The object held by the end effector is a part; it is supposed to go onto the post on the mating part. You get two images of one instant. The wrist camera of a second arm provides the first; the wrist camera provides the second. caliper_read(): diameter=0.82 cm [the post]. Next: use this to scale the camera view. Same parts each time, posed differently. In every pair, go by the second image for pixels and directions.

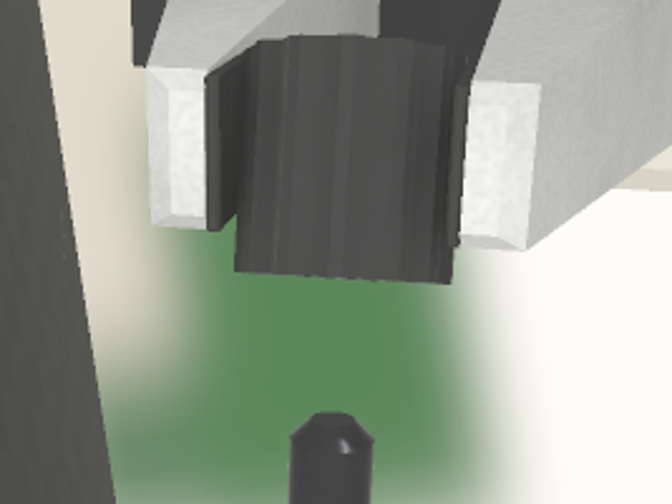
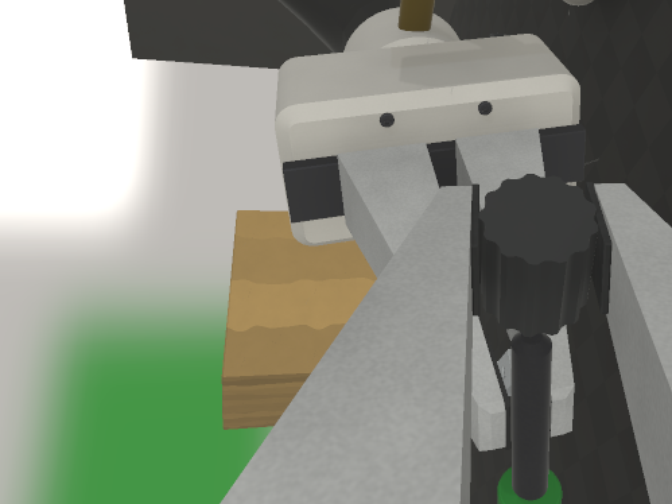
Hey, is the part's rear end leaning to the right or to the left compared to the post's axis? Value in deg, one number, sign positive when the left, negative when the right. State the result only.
-2

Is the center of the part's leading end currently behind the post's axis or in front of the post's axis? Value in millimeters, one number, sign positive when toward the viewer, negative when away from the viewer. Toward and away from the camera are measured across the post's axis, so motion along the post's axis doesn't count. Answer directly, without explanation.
+2
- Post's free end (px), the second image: [531, 336]

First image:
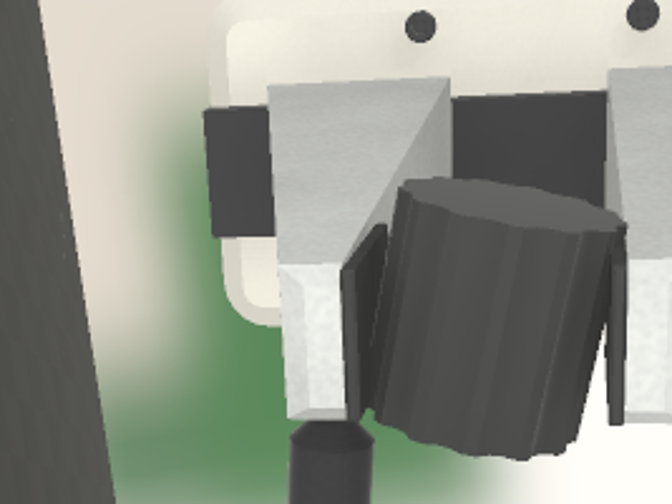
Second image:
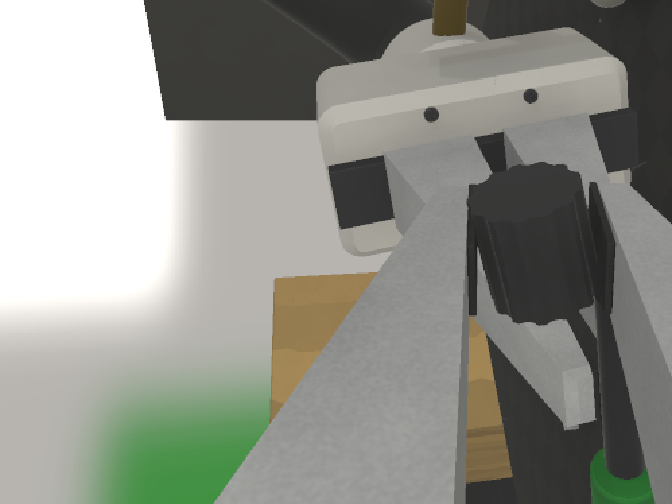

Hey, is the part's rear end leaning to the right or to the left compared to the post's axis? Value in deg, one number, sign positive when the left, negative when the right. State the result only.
+6

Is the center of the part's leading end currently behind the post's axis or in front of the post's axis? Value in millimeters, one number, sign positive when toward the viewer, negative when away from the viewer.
+2
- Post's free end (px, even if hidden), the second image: [616, 284]

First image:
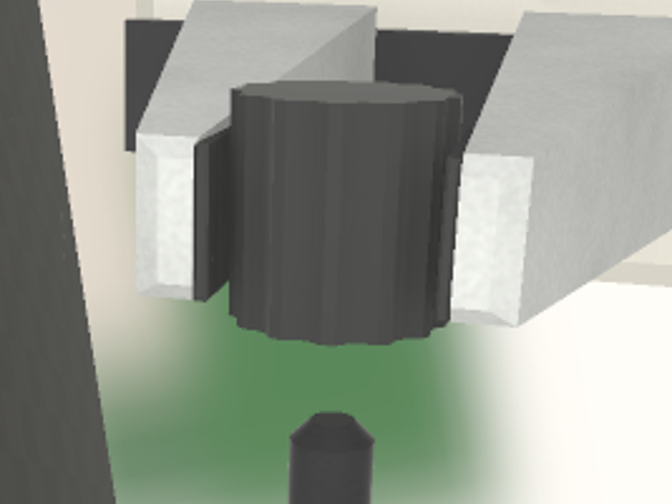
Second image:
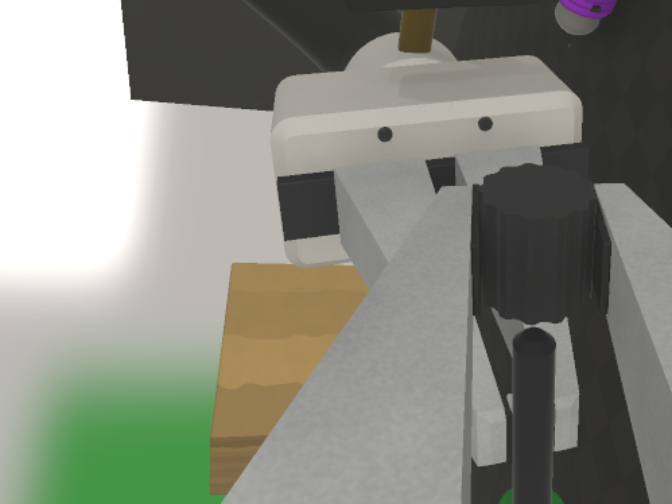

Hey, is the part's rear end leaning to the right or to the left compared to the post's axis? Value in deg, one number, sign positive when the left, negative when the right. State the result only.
0

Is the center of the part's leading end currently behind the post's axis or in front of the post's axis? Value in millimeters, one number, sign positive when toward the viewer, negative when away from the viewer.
0
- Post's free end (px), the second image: [534, 334]

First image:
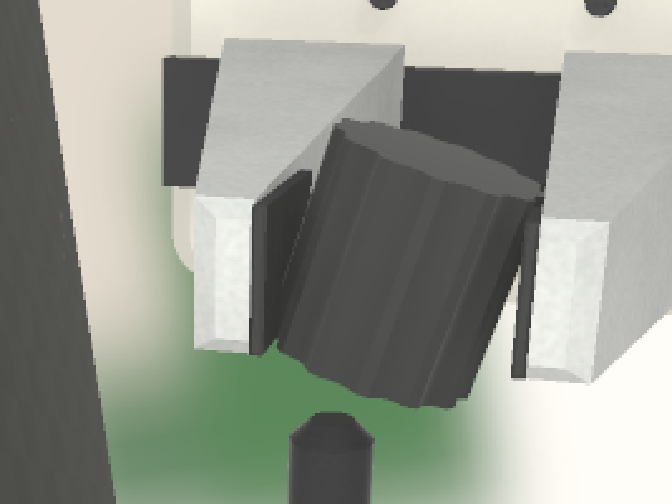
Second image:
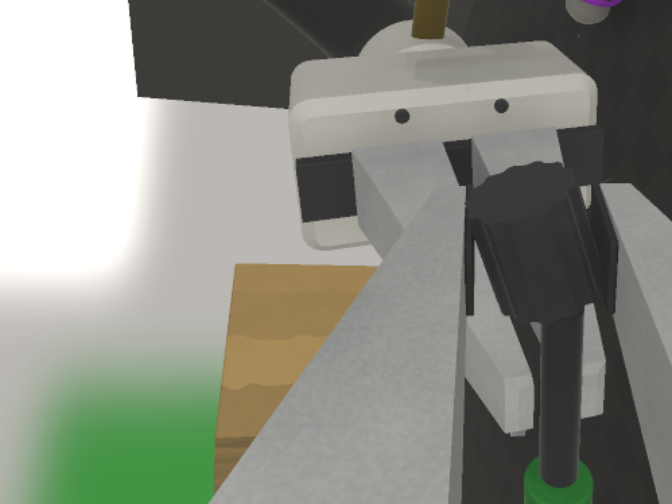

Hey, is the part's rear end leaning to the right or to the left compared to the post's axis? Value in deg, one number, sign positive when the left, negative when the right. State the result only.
+16

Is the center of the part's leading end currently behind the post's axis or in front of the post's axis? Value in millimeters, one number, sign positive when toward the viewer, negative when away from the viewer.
+4
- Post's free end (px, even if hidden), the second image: [562, 298]
